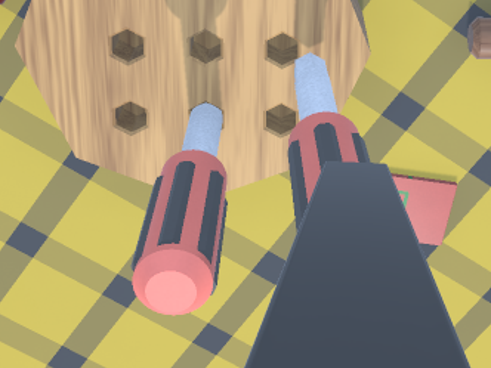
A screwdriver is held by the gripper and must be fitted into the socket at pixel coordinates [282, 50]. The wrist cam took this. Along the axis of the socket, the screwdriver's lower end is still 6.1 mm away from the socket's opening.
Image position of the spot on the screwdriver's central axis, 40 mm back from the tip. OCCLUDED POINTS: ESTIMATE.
(323, 138)
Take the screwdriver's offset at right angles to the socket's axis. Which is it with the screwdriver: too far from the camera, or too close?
Too far from the camera, 2.5 mm.
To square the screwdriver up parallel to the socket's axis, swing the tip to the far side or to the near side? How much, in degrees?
0°
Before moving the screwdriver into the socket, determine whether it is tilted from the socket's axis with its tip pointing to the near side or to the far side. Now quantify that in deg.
0°
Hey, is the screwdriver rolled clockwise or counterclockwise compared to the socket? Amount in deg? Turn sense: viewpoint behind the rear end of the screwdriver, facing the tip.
0°
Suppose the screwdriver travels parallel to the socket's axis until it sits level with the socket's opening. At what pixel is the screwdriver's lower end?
(309, 58)
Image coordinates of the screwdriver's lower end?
(309, 67)
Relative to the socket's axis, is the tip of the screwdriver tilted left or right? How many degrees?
left, 4°
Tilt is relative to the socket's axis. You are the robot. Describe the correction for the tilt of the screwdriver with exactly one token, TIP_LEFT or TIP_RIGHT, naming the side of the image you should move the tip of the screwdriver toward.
TIP_RIGHT
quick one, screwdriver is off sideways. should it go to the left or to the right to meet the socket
to the left
